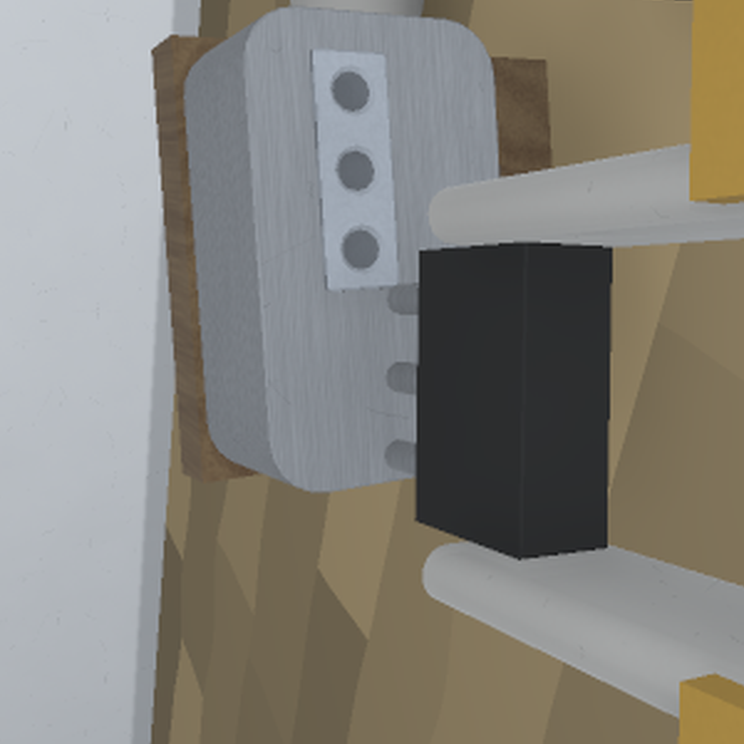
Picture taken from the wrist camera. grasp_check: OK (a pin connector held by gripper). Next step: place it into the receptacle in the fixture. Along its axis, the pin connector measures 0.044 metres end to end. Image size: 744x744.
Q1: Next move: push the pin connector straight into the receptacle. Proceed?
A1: No. Twist the pin connector 5° counterclockwise, as seen from its tail end. Move the pin connector 31.9 mm toward the top of the picture and 4.3 mm to the near side. Then push it straight in.
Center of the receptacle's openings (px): (358, 170)
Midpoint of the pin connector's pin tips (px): (399, 377)
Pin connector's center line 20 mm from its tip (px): (465, 385)
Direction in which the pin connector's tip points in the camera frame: [-0.53, -0.02, 0.85]
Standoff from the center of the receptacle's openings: 1.7 mm
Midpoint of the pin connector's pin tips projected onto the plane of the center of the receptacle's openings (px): (394, 376)
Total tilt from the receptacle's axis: 0°
